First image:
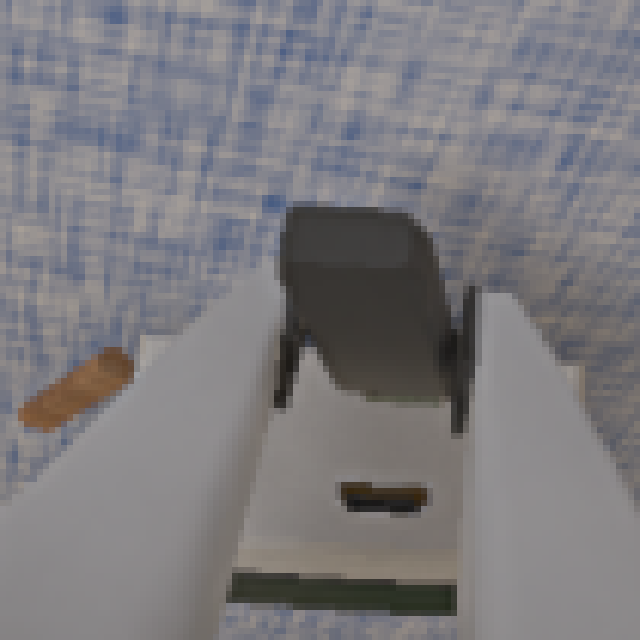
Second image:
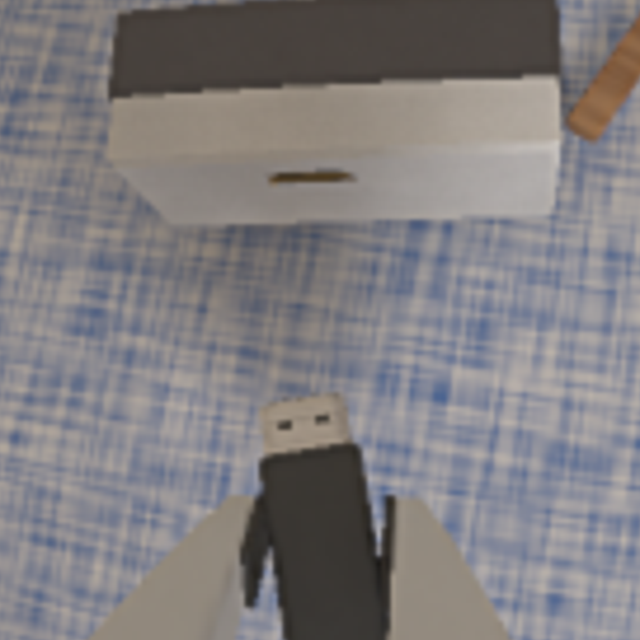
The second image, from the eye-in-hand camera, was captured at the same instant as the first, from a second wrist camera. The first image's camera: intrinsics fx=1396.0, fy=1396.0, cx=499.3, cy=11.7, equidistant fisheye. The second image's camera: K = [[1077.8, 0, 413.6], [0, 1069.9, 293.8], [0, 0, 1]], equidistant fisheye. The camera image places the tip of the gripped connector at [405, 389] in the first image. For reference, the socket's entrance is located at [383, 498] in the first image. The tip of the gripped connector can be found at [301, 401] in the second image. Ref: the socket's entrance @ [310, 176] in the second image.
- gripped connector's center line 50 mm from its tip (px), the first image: [347, 239]
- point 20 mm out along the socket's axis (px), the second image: [307, 291]
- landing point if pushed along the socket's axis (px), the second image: [307, 178]
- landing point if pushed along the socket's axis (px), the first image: [387, 494]
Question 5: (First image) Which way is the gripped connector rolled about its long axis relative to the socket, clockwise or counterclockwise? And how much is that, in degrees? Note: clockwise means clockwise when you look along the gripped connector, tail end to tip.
clockwise, 5°
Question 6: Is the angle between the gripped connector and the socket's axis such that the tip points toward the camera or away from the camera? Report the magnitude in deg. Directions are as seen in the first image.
away, 10°
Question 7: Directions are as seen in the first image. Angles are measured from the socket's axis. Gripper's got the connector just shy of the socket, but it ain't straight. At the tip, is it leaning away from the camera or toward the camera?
Away
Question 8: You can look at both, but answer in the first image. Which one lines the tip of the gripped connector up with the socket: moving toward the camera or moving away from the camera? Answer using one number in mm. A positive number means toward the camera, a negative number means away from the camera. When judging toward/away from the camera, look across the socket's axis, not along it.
1
